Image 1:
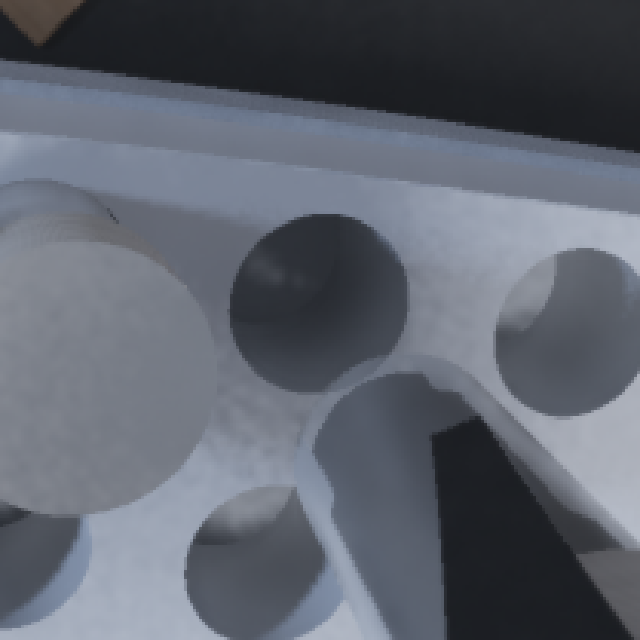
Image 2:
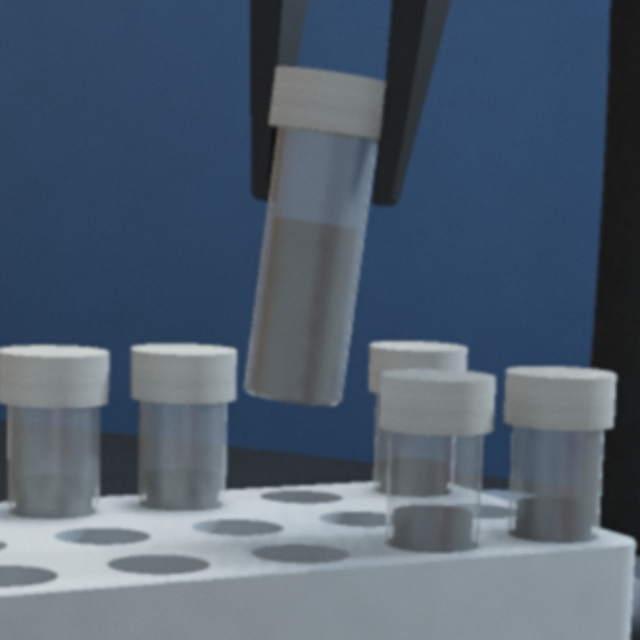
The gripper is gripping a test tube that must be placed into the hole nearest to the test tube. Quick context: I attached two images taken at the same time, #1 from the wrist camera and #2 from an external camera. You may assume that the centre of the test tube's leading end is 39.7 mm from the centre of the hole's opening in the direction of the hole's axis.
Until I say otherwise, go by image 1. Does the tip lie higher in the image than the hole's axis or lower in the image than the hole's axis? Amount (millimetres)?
Lower, 7.2 mm
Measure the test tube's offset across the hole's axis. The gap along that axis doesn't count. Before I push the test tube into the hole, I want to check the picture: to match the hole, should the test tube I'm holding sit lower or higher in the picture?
higher
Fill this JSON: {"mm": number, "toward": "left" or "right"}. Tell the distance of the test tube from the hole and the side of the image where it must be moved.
{"mm": 1.1, "toward": "right"}
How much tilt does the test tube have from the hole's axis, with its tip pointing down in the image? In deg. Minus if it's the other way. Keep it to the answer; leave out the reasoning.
3
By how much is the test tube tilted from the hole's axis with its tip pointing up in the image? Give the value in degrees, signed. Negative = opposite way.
-3
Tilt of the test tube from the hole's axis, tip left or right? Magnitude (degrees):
Right, 6 degrees
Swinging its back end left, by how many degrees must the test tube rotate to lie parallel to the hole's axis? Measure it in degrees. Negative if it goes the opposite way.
-6
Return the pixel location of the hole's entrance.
[320, 305]
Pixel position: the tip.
[400, 457]
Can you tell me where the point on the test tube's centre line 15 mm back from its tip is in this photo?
[430, 500]
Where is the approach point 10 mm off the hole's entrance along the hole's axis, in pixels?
[340, 325]
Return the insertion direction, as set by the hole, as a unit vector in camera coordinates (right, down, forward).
[-0.19, -0.30, 0.94]
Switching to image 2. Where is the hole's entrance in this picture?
[300, 553]
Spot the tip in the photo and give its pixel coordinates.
[292, 398]
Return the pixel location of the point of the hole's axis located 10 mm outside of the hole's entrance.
[301, 515]
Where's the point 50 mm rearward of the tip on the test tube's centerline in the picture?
[318, 204]
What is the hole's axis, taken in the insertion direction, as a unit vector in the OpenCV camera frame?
[-0.04, 0.98, 0.18]
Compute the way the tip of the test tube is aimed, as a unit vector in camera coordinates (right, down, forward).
[-0.14, 0.98, 0.15]
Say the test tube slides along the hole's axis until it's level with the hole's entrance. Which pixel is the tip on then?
[288, 548]
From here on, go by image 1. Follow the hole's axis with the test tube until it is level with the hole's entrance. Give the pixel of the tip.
[311, 355]
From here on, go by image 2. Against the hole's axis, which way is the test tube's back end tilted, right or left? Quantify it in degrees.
Right, 6 degrees
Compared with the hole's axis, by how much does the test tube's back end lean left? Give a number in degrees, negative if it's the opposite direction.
-6
